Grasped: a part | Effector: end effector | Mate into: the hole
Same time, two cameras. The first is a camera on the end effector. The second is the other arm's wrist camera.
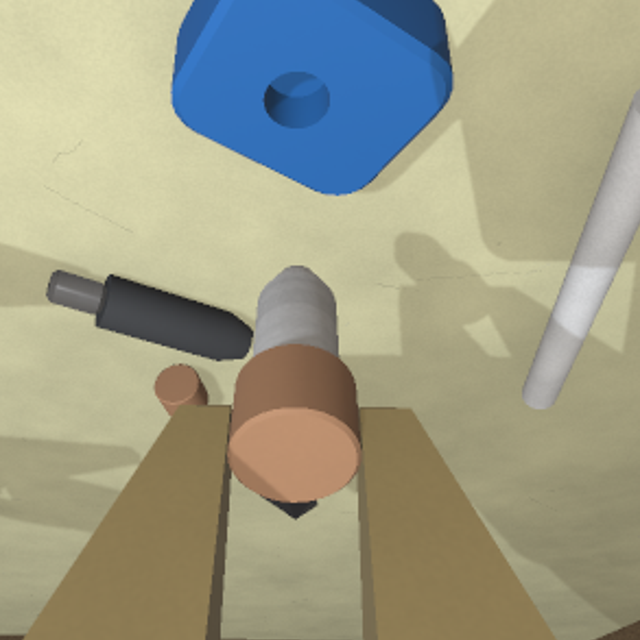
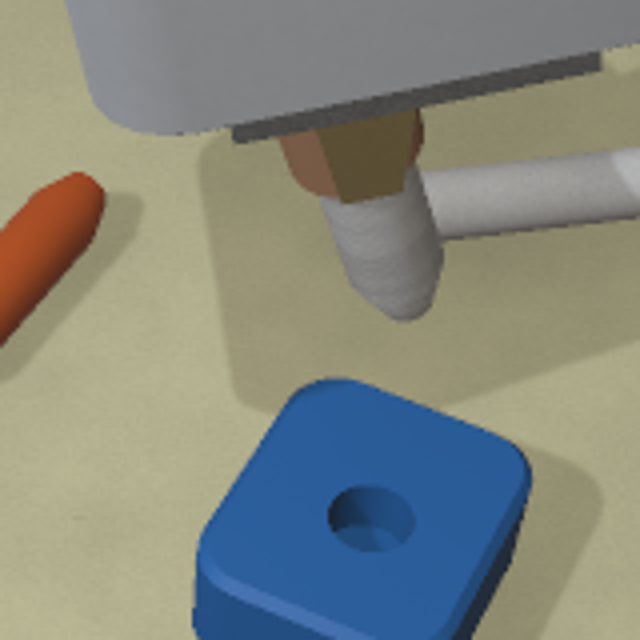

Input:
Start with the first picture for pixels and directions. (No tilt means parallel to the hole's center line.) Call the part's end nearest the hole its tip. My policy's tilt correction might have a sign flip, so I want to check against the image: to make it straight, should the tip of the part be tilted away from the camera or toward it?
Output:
The tip should be tilted toward the camera.
